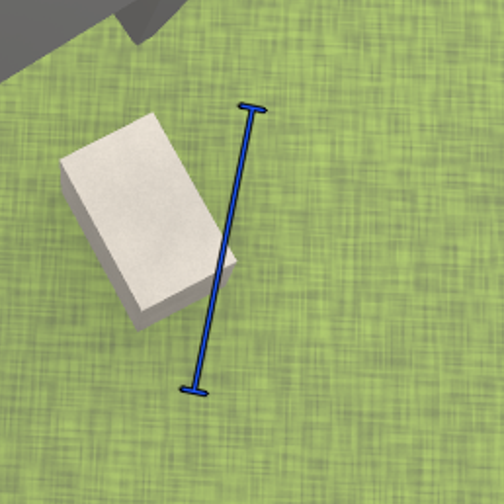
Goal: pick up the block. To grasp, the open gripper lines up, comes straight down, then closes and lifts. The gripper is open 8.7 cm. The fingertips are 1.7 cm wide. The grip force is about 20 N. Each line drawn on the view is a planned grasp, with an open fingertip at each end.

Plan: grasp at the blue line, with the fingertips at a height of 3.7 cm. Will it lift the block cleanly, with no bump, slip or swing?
No
